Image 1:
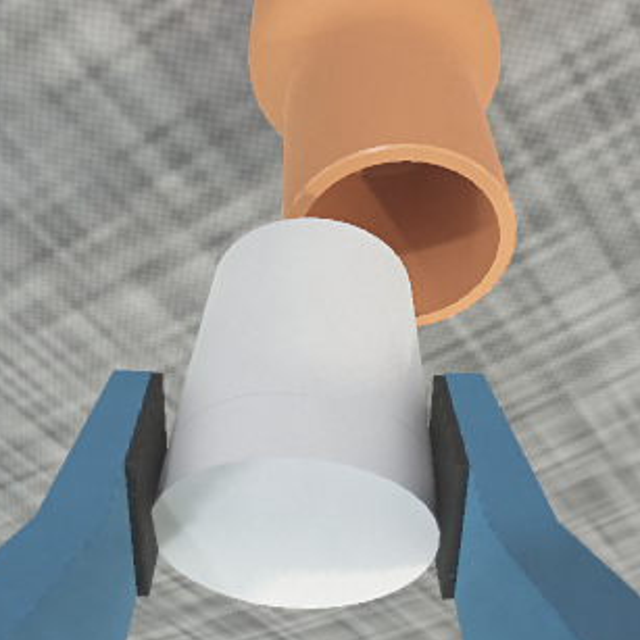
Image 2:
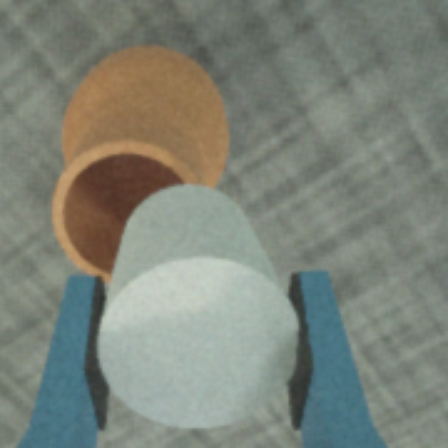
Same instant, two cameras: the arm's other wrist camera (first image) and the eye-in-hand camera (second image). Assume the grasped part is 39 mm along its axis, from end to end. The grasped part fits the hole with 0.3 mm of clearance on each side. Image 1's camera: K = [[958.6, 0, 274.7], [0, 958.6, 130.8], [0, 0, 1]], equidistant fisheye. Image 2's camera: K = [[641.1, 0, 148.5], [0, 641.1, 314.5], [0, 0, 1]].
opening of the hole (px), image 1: (399, 245)
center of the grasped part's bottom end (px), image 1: (311, 294)
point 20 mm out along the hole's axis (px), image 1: (411, 342)
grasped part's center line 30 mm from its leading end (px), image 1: (298, 477)
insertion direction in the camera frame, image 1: [0.03, -0.53, 0.85]
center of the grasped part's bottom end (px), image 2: (187, 247)
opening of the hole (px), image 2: (129, 219)
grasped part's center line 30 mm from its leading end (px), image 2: (195, 321)
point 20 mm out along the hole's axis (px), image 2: (120, 259)
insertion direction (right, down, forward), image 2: [0.06, -0.52, 0.85]
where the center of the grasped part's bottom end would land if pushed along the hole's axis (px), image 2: (187, 223)
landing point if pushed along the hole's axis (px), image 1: (311, 237)

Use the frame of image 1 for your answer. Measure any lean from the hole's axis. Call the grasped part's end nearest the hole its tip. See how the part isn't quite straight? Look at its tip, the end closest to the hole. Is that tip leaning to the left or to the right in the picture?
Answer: Right

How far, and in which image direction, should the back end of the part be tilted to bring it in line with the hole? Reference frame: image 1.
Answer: 3.1° to the right

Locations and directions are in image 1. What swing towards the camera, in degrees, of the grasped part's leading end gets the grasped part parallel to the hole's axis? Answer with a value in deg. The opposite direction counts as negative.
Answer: -1.3

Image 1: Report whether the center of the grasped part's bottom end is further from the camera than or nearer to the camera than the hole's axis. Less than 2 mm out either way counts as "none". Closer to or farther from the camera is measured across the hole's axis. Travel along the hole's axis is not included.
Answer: nearer

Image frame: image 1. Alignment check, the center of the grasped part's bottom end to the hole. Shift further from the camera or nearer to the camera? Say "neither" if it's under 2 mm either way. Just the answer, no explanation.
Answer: further

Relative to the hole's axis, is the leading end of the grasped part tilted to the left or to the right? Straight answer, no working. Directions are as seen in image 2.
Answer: left

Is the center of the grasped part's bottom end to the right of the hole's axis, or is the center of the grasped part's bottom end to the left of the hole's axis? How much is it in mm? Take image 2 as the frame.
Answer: right, 13 mm
